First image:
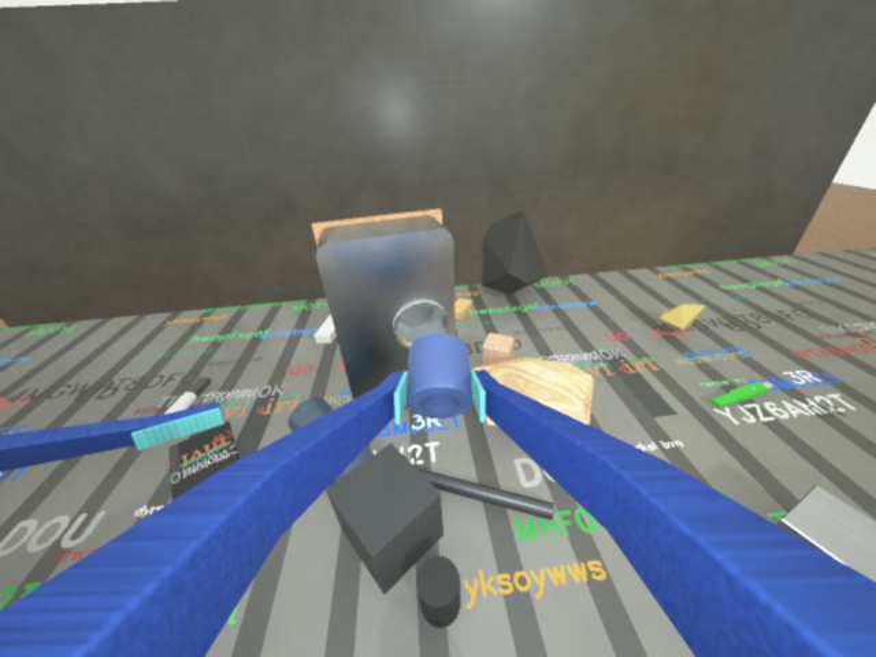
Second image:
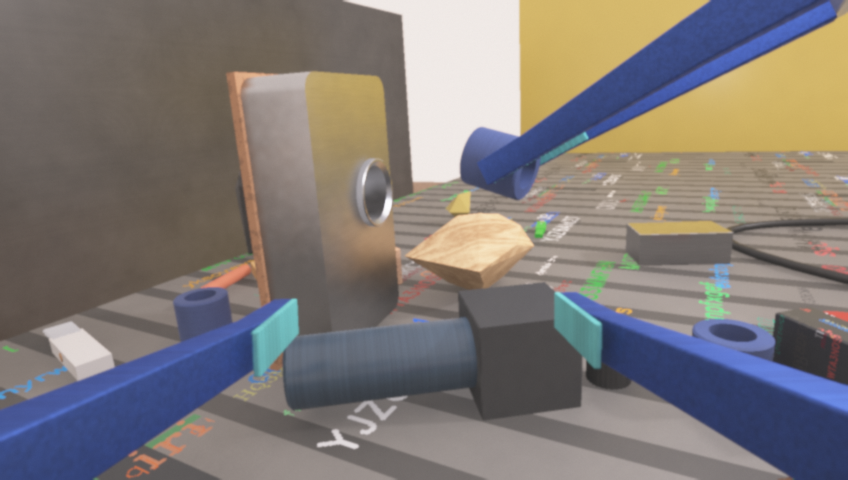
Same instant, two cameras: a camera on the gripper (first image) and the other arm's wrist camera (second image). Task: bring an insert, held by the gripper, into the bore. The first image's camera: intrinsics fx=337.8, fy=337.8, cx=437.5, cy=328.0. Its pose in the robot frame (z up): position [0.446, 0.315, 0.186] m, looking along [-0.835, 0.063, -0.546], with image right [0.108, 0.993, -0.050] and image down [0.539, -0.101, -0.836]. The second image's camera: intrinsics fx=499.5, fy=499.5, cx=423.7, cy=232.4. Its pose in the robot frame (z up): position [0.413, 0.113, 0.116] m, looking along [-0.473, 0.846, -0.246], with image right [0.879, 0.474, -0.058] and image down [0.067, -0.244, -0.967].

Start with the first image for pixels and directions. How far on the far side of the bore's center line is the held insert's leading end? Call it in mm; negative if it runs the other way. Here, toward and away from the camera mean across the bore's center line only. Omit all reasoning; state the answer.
-17.4

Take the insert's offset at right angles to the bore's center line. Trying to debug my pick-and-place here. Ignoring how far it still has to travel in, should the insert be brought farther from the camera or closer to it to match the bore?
Farther

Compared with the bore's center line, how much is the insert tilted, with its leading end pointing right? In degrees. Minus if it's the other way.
17

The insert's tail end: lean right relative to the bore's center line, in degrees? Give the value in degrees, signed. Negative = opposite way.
-17

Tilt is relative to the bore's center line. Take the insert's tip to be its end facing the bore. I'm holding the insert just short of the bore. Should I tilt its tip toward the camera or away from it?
Away from the camera.

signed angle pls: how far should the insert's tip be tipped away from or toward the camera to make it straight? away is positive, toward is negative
+11°
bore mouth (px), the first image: (421, 326)
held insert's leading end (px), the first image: (438, 352)
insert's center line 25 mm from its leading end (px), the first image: (439, 401)
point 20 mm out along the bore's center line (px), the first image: (429, 345)
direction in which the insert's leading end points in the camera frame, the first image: [-0.02, -0.74, 0.67]
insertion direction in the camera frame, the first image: [-0.24, -0.52, 0.82]
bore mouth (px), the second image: (378, 192)
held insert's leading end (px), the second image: (475, 155)
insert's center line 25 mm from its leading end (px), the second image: (525, 170)
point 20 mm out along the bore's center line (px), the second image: (415, 193)
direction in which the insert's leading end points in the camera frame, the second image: [-0.81, -0.33, 0.48]
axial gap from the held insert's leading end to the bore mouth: 50.6 mm
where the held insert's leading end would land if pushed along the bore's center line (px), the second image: (374, 157)
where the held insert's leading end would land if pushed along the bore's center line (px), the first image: (417, 301)
